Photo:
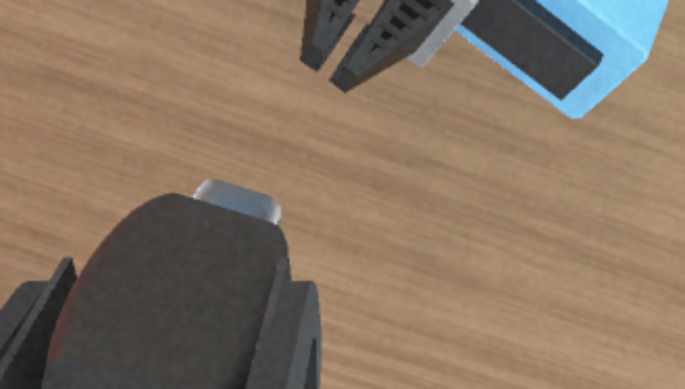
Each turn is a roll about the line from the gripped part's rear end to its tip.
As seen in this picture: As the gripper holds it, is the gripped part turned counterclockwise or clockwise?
Clockwise
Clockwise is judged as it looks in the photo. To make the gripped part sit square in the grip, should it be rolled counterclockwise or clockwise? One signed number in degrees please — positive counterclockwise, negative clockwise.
18.8
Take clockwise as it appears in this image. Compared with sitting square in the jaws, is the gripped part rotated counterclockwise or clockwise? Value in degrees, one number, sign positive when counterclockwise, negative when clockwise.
-18.8
